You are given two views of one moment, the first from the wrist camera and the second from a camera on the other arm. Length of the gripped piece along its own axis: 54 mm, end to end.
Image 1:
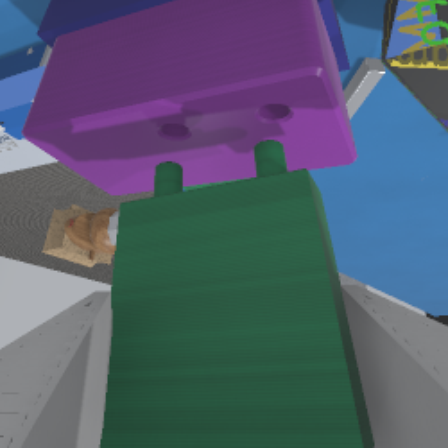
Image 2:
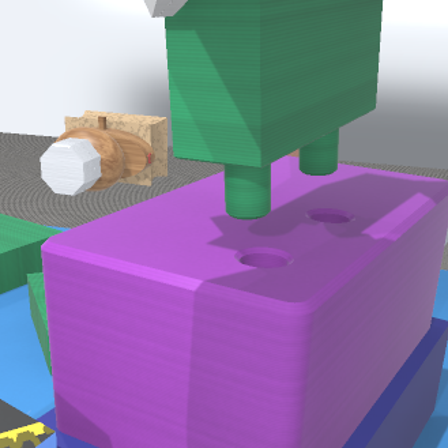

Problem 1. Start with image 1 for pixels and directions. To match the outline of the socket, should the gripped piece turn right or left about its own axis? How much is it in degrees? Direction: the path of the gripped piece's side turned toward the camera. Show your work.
Across its leading end, its midline runs from [157, 169] to [282, 142]
Matched to the socket, that would run from [157, 169] to [281, 142]
So it's rolled about 1° right
Final answer: 1 degree left
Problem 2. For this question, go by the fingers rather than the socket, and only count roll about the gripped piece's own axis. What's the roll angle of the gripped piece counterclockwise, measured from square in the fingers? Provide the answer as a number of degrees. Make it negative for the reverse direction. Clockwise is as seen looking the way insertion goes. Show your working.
Across its leading end, its midline runs from [157, 169] to [282, 142]
Square in the fingers, that would run from [149, 158] to [283, 155]
So it's rolled about 23° counterclockwise
Final answer: +23
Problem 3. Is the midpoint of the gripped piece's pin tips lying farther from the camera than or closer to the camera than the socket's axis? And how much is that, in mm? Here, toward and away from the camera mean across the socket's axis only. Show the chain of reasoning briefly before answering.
Image 1: leading end at [216, 156], socket at [222, 123]
Image 2: leading end at [286, 190], socket at [300, 234]
Let g be the gap along the axis, d the offset away from image 1's camera, and s the offset to the right in image 1
s ≈ -1.3 mm
In image 1 it looks 8.4 mm out along the axis: 0.87 g + 0.5 d = 8.4
In image 2 it looks -3.2 mm across the axis (right is positive): -0.7 d - 0.72 s = -3.2
Solving: g = 6.3 mm, d = 5.9 mm
Final answer: 5.9 mm farther
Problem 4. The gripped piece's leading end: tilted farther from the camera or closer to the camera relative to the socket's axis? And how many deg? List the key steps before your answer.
If it were straight, the gripped piece would be seen about 64° from end-on
It's seen about 65° from end-on
Its tail end leans 65 - 64 = 1° farther from the camera, so its leading end points closer to the camera
Final answer: 1 degree closer
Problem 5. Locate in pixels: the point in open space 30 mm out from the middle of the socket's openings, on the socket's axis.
[220, 248]
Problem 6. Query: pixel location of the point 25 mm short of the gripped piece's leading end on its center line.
[222, 262]
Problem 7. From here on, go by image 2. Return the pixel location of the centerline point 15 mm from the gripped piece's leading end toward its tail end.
[286, 104]
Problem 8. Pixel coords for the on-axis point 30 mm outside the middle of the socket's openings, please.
[315, 53]
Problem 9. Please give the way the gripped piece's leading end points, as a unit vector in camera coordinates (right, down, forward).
[0.03, 0.89, 0.46]
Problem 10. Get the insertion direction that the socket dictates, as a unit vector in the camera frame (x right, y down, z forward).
[-0.03, 0.90, 0.44]
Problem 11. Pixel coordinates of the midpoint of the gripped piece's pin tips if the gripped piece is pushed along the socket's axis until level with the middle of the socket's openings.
[283, 224]
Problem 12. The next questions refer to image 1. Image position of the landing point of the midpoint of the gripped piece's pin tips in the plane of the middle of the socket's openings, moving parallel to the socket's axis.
[217, 134]
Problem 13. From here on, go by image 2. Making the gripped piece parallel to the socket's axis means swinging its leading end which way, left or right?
left
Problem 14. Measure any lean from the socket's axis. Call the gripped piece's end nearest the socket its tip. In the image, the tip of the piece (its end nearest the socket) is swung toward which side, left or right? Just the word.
right
